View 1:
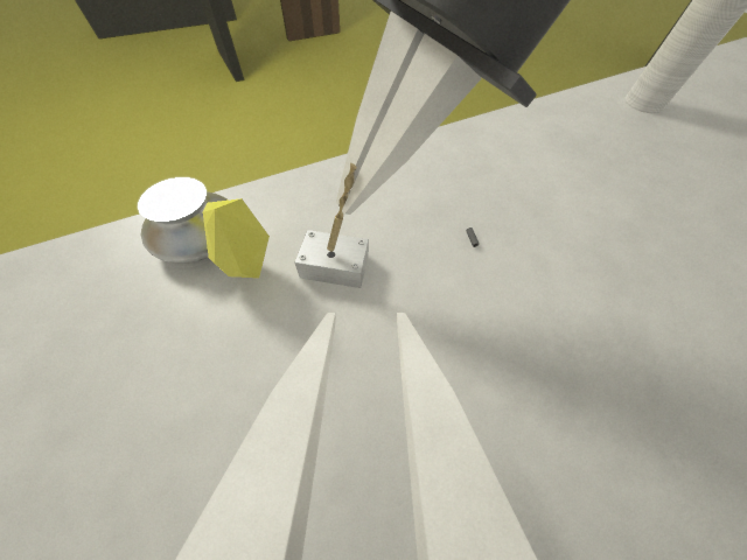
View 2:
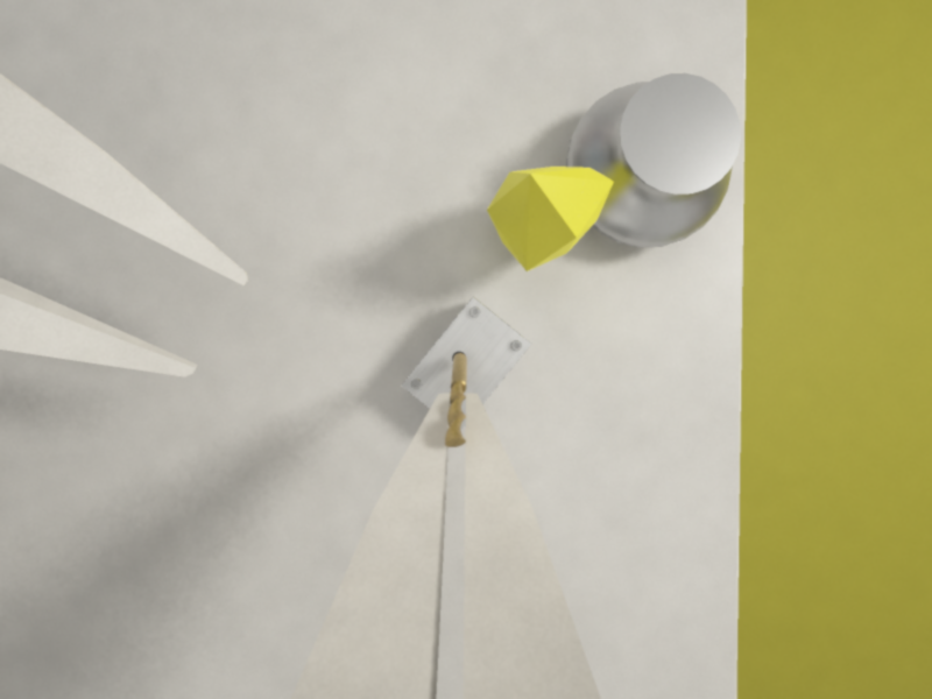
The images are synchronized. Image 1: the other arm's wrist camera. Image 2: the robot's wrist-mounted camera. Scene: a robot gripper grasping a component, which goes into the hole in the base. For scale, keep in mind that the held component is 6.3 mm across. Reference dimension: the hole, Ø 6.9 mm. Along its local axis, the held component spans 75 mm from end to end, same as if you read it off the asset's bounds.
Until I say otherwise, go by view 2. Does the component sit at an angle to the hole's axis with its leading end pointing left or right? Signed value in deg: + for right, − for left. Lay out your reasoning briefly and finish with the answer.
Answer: Leading end at [460, 359]
50 mm back along its center line: [457, 405]
If it were straight, that would be at [459, 363]
The difference has a component of 1.7 px left
At about 2.89 px/mm, that's 1.7 / 2.89 = 0.6 mm
Its tail end leans asin(0.6 / 50) = 1° that way, so its leading end points right
Answer: 1

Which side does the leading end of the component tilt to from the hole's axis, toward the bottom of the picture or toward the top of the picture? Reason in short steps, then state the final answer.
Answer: Leading end at [460, 359]
50 mm back along its center line: [457, 405]
If it were straight, that would be at [459, 363]
The difference has a component of 43.2 px toward the bottom of the picture
At about 2.89 px/mm, that's 43.2 / 2.89 = 14.9 mm
Its tail end leans asin(14.9 / 50) = 17° that way, so its leading end points toward the top of the picture
Answer: up
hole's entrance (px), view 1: [331, 254]
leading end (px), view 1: [330, 249]
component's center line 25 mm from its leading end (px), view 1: [336, 225]
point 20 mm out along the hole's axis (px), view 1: [328, 238]
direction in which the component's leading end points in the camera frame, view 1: [-0.30, 0.62, 0.72]
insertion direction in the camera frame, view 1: [-0.03, 0.54, 0.84]
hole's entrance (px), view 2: [459, 358]
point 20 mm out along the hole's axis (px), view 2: [458, 359]
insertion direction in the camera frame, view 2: [-0.01, 0.00, 1.00]
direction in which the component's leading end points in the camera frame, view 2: [0.00, -0.29, 0.96]
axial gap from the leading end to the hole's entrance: 6.4 mm
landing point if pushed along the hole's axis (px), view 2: [460, 358]
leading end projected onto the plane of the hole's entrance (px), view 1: [331, 254]

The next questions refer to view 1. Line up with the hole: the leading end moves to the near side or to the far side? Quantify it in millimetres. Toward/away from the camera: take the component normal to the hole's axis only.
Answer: 0.7 mm to the near side
